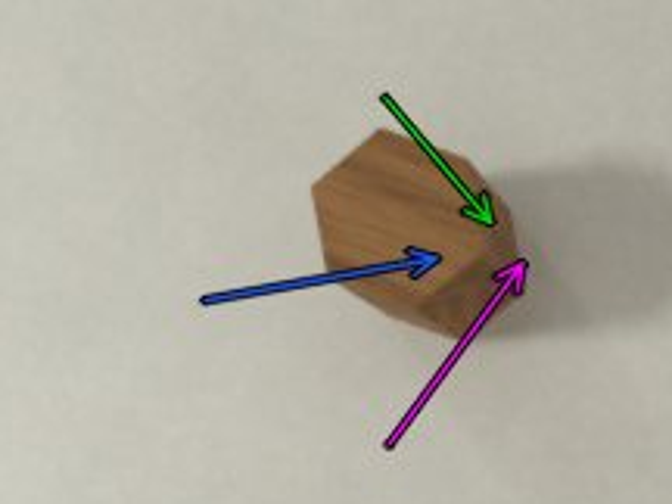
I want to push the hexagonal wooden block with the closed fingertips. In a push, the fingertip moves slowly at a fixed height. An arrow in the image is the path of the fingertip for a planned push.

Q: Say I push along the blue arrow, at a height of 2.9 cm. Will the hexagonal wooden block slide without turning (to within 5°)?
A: No.
